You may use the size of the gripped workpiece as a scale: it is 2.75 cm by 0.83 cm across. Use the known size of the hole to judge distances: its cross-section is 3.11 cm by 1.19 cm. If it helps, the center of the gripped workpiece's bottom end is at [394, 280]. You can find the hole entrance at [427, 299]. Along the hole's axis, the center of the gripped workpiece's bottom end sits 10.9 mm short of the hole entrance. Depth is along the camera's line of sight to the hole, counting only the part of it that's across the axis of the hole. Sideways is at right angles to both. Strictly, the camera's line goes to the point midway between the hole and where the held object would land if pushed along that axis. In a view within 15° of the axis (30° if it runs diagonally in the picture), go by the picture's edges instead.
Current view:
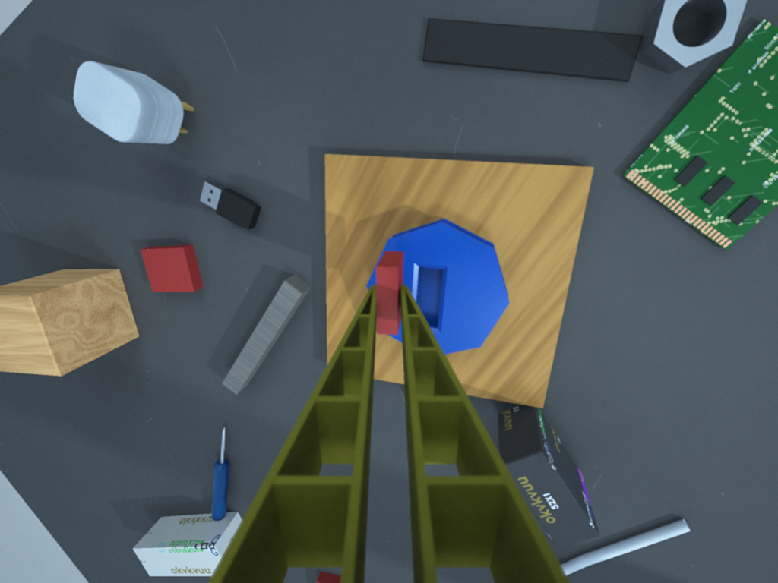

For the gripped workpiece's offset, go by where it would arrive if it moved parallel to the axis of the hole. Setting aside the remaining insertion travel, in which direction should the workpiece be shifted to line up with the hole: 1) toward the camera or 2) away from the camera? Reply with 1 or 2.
2
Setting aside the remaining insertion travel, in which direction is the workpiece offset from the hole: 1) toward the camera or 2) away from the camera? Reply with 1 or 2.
1
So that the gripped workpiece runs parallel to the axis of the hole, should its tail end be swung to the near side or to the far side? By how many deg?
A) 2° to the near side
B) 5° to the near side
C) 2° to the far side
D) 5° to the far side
D
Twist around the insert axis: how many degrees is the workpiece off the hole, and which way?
3°, counterclockwise
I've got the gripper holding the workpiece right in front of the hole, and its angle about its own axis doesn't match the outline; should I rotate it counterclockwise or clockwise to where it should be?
Rotate it 3° clockwise.
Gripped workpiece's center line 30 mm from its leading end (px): [387, 300]
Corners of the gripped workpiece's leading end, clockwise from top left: [385, 250], [403, 251], [403, 308], [385, 307]
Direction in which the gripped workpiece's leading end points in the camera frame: [0.10, -0.29, 0.95]
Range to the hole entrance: 19.2 cm
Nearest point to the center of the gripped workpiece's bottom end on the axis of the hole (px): [424, 307]
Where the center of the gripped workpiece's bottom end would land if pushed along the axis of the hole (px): [399, 273]
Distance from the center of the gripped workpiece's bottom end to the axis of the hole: 18.7 mm
